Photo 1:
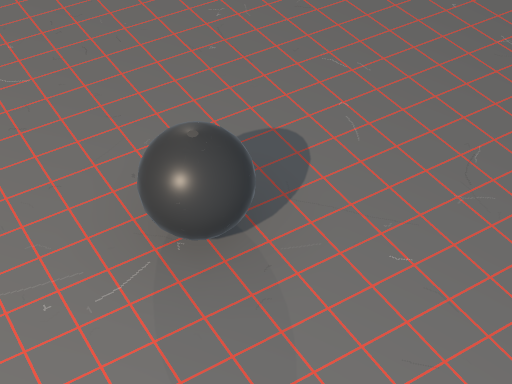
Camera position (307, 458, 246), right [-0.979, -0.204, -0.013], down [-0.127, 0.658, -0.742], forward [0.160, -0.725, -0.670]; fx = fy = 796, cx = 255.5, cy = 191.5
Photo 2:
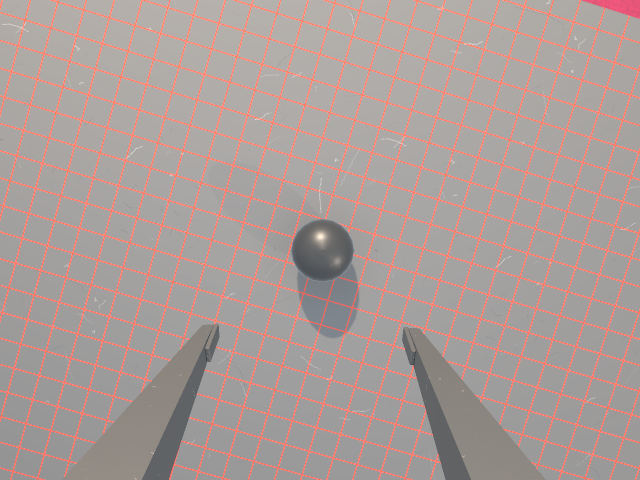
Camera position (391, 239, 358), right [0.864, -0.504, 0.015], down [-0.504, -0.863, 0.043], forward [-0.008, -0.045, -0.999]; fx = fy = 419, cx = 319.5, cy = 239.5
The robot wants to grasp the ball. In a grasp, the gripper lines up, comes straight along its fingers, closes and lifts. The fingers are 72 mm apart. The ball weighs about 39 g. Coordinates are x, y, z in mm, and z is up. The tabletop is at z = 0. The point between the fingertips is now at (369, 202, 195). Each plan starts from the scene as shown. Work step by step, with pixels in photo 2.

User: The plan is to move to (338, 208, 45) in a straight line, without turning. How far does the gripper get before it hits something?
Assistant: Path of the gripper's tip: (311, 331) to (274, 293)
Height above the table: 195 mm to 45 mm
Nothing is in the way.
Answer: All the way

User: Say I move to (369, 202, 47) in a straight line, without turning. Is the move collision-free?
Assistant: Path of the gripper's tip: (311, 331) to (312, 279)
Height above the table: 195 mm to 47 mm
Nothing is in the way.
Answer: Yes.

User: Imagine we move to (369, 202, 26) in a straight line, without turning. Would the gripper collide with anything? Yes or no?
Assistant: Path of the gripper's tip: (311, 331) to (312, 276)
Height above the table: 195 mm to 26 mm
Nothing is in the way.
Answer: No

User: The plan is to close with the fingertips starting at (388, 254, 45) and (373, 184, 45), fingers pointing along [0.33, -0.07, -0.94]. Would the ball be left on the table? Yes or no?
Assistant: Open fingertips: (299, 206) and (329, 297)
Their height above the table: 45 mm
Way in: clear.
The fingers overlap it by 4 mm from their tips.
They meet a corner or a slope.
That's too steep for friction to hold.
Answer: Yes

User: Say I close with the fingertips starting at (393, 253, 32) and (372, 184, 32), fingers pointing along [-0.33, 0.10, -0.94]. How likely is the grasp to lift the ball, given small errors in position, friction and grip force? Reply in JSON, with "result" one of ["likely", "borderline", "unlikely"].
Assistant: Open fingertips: (307, 205) and (328, 294)
Their height above the table: 32 mm
Way in: clear.
The fingers overlap it by 19 mm from their tips.
Width at the pads: 47 mm
Once gripped, the pads press on it about 10° from head-on.
Weight: about 39 g
Center of mass: (322, 250)
The pads can hold that.
Answer: {"result": "likely"}

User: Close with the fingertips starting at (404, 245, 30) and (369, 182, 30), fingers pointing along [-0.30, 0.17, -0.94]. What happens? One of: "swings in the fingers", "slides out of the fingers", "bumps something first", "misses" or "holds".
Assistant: Open fingertips: (324, 207) and (325, 298)
Their height above the table: 30 mm
Way in: clear.
The fingers overlap it by 20 mm from their tips.
Width at the pads: 48 mm
Once gripped, the pads press on it about 10° from head-on.
Weight: about 39 g
Center of mass: (322, 250)
The pads can hold that.
Answer: holds

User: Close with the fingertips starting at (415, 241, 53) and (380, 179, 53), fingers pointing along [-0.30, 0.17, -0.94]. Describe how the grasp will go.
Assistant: Open fingertips: (340, 202) and (341, 301)
Their height above the table: 53 mm
Way in: clear.
Between the pads: nothing. They close 6 mm short of it.
Answer: The fingers miss it, and close on air.
